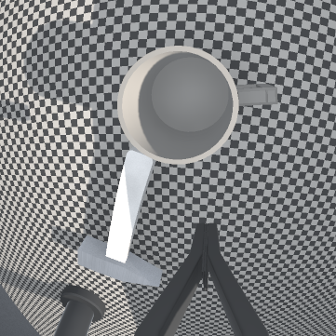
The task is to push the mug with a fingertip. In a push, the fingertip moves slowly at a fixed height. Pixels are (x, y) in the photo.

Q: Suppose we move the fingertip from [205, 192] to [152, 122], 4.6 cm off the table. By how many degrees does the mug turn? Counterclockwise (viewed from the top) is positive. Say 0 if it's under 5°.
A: -32
